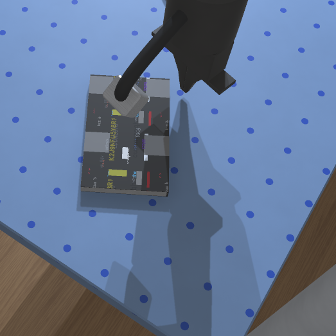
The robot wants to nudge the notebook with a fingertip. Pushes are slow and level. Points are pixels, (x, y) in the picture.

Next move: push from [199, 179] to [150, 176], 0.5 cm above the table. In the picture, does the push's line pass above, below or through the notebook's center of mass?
Below it

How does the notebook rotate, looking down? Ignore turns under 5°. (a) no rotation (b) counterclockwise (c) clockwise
c
